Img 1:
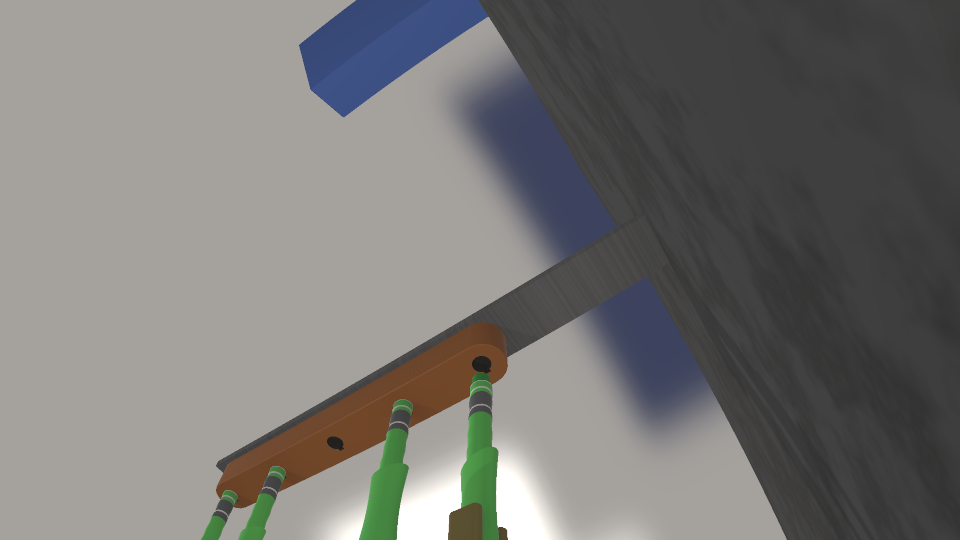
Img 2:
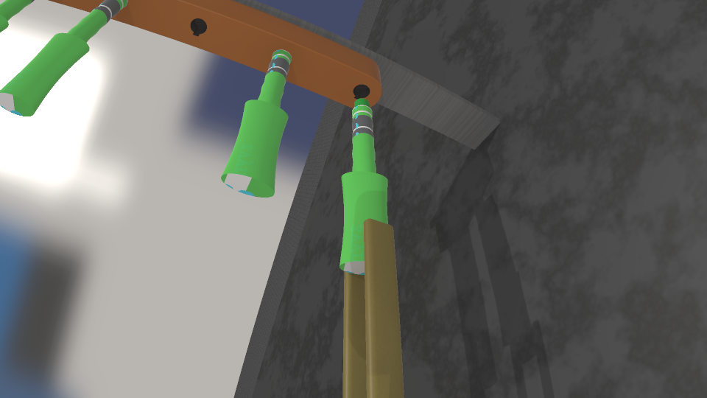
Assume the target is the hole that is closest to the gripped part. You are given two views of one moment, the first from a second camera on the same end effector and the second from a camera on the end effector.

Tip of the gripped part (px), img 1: (481, 379)
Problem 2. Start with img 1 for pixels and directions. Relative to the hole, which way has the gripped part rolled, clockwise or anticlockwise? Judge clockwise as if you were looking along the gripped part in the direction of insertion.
Anticlockwise
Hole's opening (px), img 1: (481, 364)
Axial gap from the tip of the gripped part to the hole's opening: 10.6 mm
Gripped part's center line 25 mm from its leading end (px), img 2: (363, 140)
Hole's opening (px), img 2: (361, 91)
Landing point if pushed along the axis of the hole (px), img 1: (481, 364)
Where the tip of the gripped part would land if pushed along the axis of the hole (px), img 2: (361, 91)
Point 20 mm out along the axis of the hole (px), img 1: (481, 393)
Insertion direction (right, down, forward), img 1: [0.01, -0.40, 0.92]
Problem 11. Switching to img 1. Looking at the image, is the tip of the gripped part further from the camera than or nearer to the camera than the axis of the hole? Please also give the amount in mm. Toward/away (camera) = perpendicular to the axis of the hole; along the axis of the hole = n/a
Further, 0.1 mm
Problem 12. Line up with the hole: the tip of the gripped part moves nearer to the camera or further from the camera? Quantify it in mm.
Nearer, 0.1 mm
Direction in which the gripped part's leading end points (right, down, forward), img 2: [0.00, -0.75, 0.66]
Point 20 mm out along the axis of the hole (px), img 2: (362, 117)
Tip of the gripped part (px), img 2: (361, 104)
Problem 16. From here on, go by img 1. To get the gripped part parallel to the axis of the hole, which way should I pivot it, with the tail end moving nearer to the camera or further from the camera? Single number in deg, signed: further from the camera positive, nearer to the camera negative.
0.5
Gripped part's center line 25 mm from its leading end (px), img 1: (480, 420)
